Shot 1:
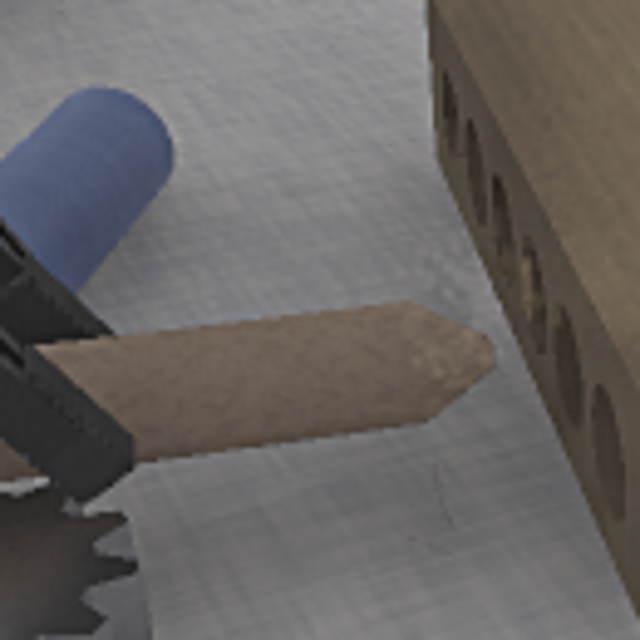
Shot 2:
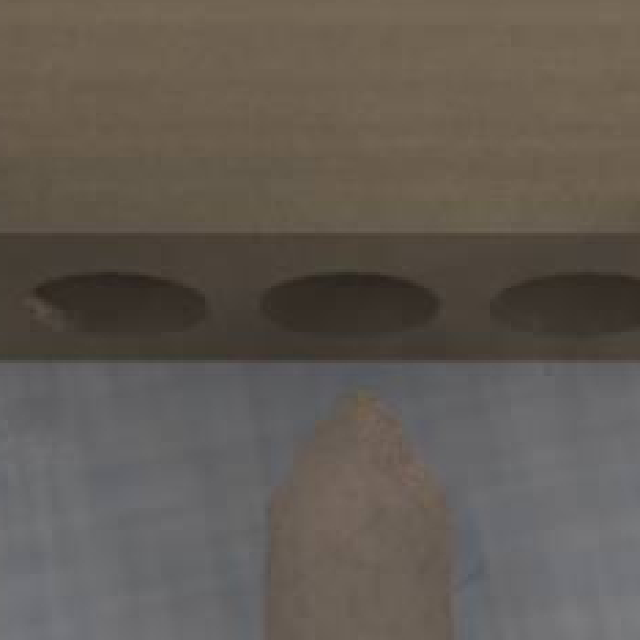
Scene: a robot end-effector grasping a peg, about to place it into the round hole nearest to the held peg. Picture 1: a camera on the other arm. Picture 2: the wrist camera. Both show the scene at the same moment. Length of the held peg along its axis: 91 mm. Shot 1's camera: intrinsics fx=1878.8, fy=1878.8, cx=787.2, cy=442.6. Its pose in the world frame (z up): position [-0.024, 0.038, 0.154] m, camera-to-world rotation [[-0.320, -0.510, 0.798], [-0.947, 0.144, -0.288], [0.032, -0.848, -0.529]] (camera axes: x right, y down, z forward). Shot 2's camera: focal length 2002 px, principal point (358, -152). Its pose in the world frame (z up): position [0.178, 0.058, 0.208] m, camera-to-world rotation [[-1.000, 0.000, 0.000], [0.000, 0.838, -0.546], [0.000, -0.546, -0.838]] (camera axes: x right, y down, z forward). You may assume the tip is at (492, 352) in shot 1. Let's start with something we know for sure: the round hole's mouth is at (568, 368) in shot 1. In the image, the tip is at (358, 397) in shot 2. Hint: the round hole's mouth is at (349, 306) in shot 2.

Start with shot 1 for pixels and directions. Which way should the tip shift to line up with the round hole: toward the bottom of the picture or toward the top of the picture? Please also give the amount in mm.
Down, 3.2 mm
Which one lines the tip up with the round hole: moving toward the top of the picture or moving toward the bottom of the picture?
Down
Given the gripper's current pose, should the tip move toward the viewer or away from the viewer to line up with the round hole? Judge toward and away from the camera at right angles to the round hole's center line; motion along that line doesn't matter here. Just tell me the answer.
Away
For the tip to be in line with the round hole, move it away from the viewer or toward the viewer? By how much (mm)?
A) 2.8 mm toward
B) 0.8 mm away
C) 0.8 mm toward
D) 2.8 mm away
D
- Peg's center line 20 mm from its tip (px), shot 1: (326, 374)
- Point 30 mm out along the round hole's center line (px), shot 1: (326, 401)
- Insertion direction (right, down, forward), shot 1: [0.95, -0.14, 0.29]
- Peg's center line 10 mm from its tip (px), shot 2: (358, 517)
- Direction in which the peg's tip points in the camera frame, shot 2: [0.00, -0.84, 0.55]
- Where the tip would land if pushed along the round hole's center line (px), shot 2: (358, 289)
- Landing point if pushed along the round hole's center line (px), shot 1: (568, 342)
